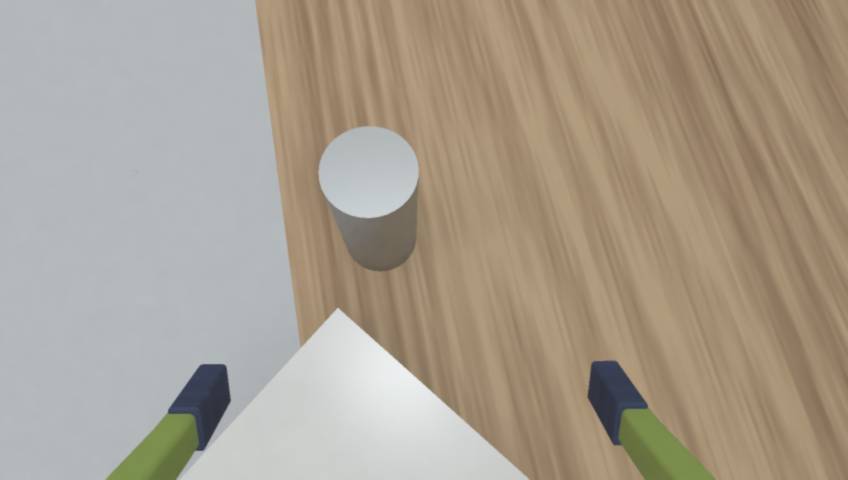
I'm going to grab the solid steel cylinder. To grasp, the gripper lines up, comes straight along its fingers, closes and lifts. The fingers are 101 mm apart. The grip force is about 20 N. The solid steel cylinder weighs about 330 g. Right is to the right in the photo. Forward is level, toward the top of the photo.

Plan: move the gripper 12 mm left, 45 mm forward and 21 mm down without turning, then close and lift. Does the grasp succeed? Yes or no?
No

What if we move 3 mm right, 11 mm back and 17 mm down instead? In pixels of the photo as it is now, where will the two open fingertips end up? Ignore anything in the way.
[254, 423] and [583, 420]

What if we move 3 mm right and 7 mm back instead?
[236, 408] and [600, 404]

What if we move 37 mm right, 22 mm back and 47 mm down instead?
[371, 452] and [653, 448]
